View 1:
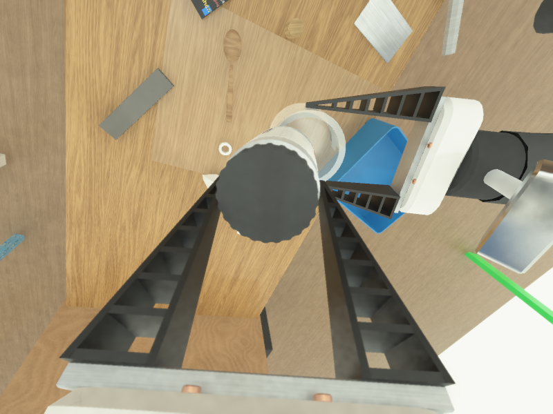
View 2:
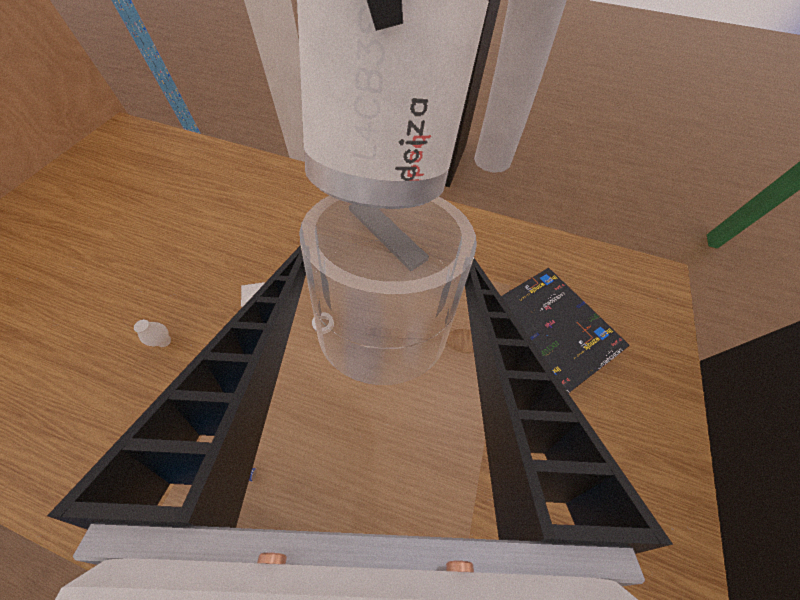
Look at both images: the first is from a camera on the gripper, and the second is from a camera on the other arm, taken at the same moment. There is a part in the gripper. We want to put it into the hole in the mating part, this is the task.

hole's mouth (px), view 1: [306, 151]
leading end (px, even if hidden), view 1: [281, 160]
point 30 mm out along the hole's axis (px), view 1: [310, 162]
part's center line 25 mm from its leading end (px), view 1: [278, 168]
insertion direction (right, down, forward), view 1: [0.01, -0.48, 0.88]
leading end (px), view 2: [376, 179]
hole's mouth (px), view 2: [389, 229]
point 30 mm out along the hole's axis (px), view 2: [394, 156]
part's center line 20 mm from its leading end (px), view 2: [380, 128]
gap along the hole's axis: 9.6 mm
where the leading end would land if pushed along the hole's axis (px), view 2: [375, 199]
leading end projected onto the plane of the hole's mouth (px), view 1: [281, 157]

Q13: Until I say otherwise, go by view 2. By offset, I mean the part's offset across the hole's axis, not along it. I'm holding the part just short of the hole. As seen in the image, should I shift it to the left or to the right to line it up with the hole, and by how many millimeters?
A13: To the right, 6.4 mm

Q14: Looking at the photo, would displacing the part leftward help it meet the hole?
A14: No

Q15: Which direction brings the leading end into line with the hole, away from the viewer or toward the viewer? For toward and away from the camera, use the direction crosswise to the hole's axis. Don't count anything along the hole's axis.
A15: toward

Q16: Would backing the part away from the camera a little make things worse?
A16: Yes

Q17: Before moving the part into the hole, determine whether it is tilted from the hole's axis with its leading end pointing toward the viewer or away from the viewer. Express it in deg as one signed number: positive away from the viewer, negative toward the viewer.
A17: -7

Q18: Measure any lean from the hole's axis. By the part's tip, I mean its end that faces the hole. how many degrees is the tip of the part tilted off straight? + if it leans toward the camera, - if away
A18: +7°

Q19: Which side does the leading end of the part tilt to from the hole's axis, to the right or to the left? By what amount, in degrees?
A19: left, 4°
